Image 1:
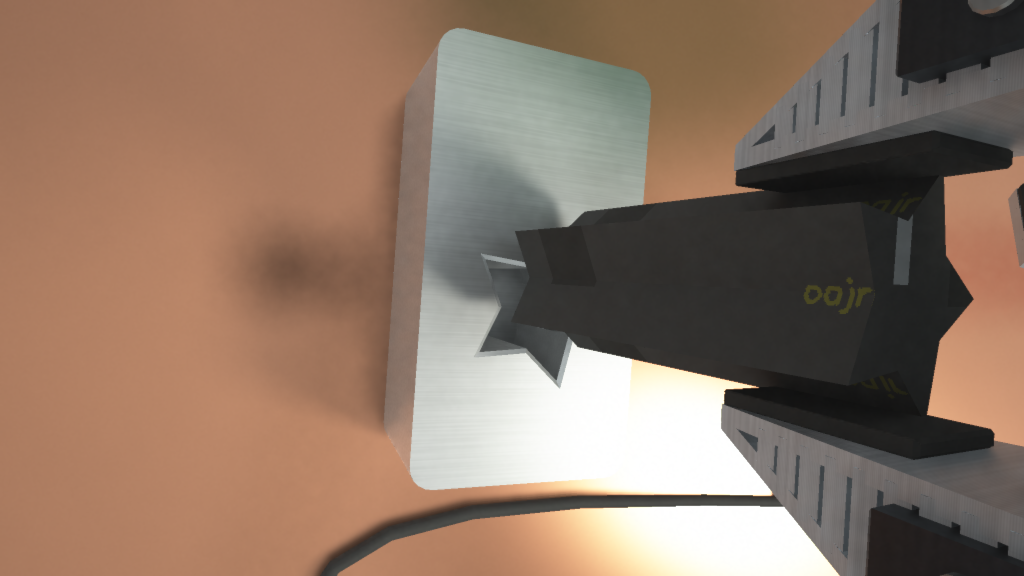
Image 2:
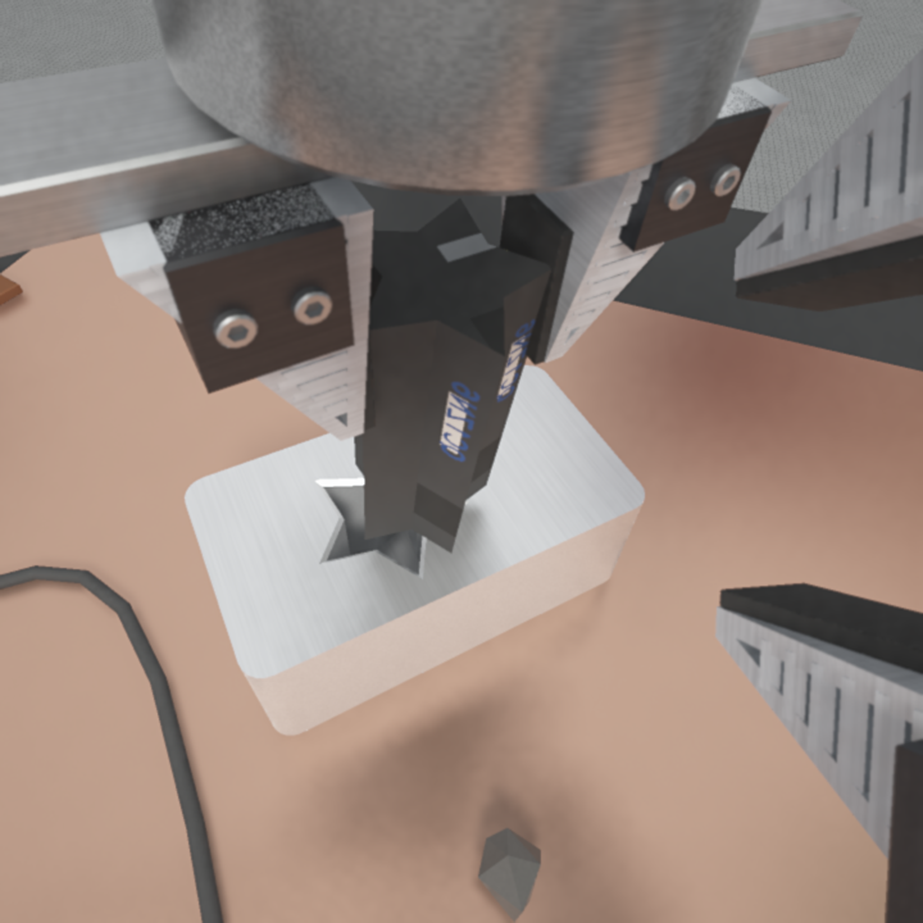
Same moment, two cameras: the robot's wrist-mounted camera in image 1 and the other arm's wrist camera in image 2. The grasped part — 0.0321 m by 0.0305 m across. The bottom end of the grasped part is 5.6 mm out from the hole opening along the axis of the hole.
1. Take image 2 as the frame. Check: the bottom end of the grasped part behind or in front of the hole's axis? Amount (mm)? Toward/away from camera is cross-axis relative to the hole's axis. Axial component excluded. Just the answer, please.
1 mm behind

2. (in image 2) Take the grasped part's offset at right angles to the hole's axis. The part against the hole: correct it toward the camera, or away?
toward the camera
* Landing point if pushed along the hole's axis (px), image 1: [552, 278]
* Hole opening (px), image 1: [542, 309]
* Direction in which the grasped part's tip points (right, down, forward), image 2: [-0.12, 0.51, 0.85]

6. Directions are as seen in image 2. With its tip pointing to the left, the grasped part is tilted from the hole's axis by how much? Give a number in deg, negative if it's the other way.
3

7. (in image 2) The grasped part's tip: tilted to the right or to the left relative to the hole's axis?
Left
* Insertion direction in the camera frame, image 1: [-0.37, -0.04, 0.93]
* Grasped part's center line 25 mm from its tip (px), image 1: [640, 282]
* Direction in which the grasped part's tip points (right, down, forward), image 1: [-0.51, -0.05, 0.86]
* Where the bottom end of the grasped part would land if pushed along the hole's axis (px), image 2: [417, 507]
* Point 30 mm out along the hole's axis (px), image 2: [379, 430]

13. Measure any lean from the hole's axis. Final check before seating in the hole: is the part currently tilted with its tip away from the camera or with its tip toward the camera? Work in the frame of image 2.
It is tilted with its tip 9° away from the camera.

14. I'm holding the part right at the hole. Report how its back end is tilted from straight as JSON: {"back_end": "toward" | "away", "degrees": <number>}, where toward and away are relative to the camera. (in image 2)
{"back_end": "toward", "degrees": 9}
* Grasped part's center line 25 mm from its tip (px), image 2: [424, 438]
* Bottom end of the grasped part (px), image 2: [417, 493]
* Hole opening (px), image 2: [386, 512]
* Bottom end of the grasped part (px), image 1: [563, 278]

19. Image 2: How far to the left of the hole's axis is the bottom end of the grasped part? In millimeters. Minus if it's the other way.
-8

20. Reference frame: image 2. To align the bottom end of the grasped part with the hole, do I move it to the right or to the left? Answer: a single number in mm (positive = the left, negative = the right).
8

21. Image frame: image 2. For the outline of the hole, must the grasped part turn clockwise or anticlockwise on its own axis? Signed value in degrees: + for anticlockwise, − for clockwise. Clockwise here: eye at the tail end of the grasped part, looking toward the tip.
-2

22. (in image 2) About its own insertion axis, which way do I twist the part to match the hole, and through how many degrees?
Clockwise, through 2 degrees.

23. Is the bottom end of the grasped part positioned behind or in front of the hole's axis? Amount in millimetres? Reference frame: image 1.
2 mm behind

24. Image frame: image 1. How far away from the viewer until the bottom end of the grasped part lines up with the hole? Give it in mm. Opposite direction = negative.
-2
